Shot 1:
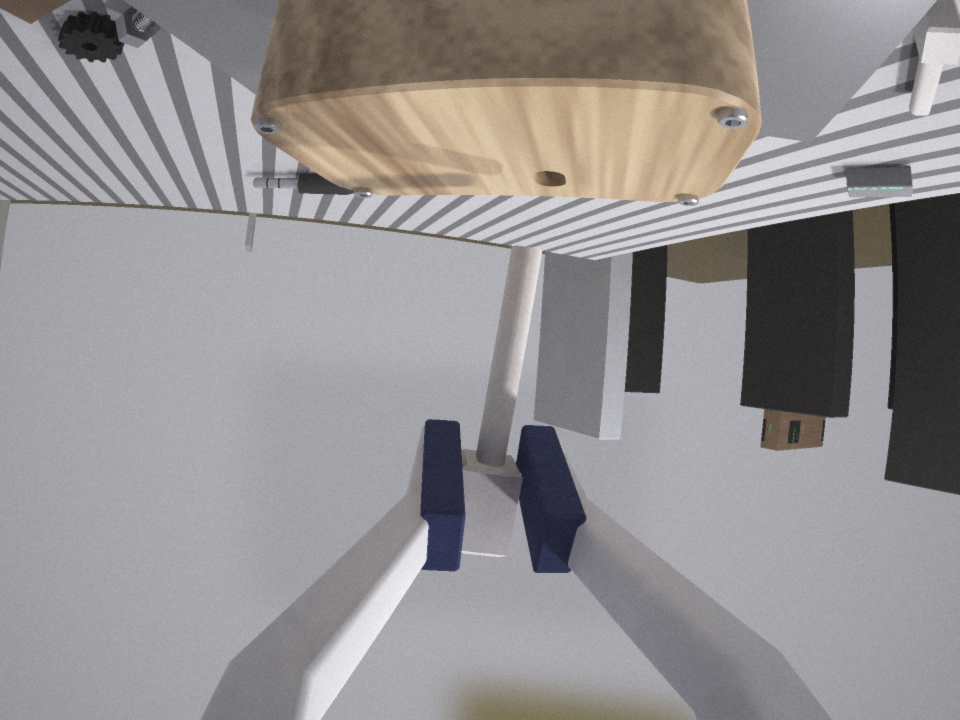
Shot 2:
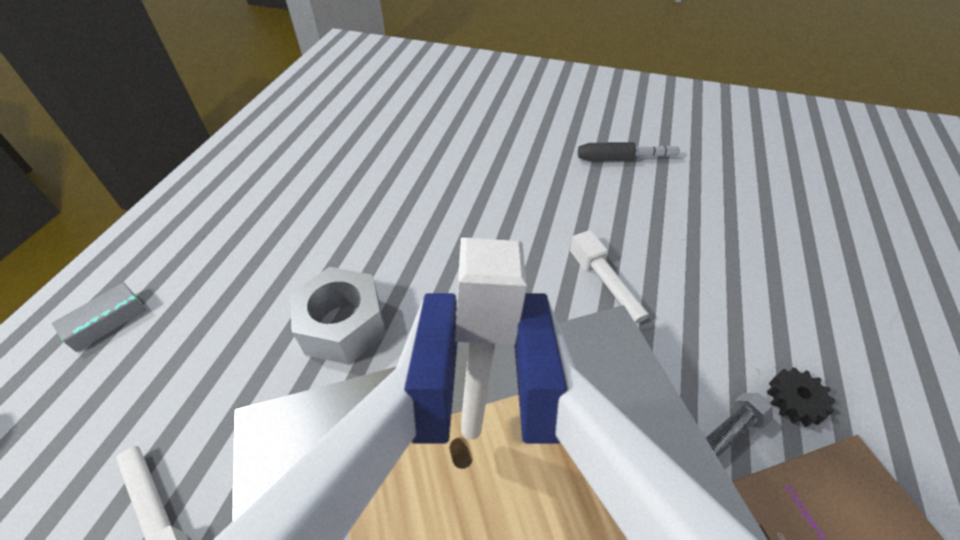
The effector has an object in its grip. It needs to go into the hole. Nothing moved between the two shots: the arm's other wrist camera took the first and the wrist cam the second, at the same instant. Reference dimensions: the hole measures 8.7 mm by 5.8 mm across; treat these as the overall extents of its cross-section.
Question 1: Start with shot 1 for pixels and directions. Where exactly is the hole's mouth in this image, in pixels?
(549, 179)
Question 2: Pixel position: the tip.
(526, 249)
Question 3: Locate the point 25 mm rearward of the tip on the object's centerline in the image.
(503, 383)
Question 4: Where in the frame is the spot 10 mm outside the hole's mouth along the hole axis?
(547, 231)
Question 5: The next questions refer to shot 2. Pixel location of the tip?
(471, 424)
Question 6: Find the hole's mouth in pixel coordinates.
(461, 452)
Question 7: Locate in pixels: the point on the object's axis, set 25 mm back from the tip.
(478, 367)
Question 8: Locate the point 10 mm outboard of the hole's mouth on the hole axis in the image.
(459, 439)
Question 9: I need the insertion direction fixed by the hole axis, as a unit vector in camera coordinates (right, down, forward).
[0.00, 0.65, 0.76]
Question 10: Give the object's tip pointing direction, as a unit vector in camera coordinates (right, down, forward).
[-0.08, 0.73, 0.68]
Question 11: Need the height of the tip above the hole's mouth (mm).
13.1
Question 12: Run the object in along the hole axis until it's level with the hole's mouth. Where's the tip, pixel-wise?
(472, 443)
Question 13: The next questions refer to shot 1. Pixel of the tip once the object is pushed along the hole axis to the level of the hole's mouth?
(530, 181)
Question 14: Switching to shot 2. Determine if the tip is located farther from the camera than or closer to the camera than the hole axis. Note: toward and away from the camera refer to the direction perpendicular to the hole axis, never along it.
farther
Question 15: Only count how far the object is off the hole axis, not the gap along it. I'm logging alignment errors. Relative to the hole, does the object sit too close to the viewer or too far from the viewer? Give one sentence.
It sits too far from the viewer.
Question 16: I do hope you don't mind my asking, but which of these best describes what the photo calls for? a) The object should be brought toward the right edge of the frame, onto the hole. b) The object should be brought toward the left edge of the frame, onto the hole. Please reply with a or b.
b
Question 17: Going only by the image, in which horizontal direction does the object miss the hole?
Rightward
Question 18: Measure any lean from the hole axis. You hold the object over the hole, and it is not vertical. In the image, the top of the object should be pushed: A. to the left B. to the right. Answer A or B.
A
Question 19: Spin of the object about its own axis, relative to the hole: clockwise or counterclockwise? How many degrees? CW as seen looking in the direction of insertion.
17° clockwise
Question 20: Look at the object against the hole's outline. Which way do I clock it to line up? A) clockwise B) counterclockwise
B
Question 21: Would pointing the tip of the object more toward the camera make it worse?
Yes
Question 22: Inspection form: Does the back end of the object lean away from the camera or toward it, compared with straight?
The back end leans 6° away from the camera.
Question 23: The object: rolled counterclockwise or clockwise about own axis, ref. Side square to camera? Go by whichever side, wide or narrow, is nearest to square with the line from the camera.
counterclockwise
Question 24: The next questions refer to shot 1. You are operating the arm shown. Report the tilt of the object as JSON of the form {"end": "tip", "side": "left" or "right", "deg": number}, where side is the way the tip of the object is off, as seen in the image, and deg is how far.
{"end": "tip", "side": "right", "deg": 6}
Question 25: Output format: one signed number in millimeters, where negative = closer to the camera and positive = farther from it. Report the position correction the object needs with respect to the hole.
-1.9
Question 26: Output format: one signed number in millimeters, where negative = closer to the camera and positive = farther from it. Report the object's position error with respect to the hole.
1.9
